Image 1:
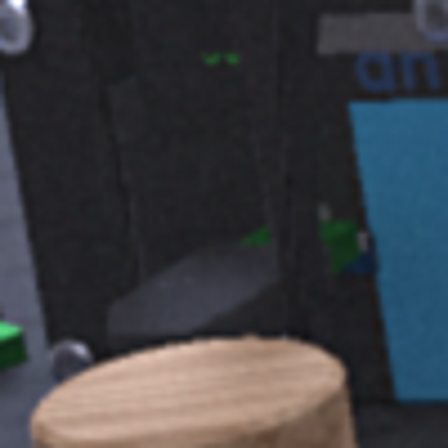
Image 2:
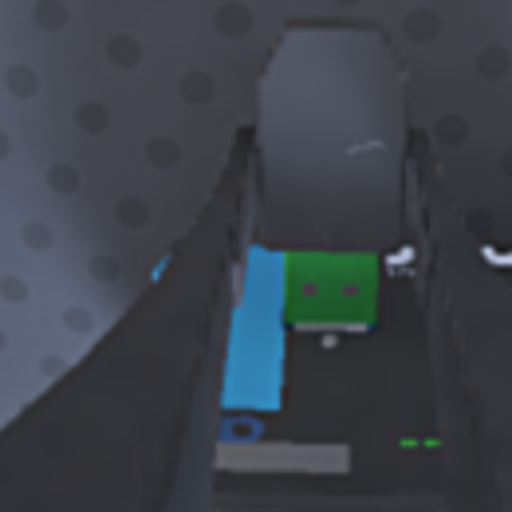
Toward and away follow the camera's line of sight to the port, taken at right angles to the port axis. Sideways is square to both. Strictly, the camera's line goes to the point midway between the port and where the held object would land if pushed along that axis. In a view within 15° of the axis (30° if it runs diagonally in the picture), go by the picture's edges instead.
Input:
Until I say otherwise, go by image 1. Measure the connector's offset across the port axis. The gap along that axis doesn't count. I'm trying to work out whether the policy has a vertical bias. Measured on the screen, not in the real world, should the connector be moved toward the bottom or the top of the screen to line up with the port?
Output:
Bottom
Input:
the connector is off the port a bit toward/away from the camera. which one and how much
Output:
toward, 1.3 mm
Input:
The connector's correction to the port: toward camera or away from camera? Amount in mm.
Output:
Away from camera, 1.3 mm.
